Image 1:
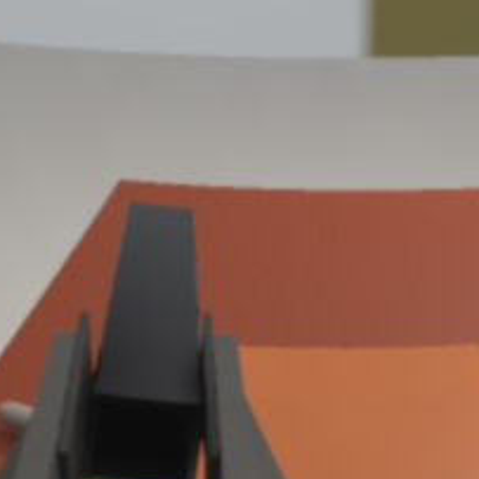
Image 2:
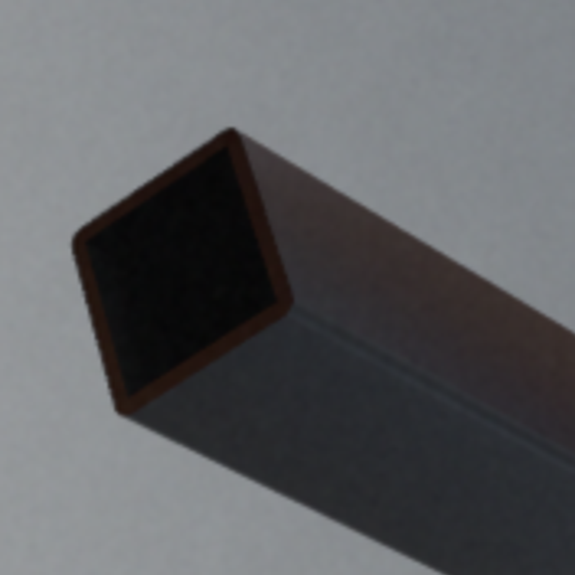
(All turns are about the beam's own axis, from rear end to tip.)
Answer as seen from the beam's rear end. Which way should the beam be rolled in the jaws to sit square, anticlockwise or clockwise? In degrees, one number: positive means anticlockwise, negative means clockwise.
+7

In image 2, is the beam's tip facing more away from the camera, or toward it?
toward

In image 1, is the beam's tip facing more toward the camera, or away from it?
away
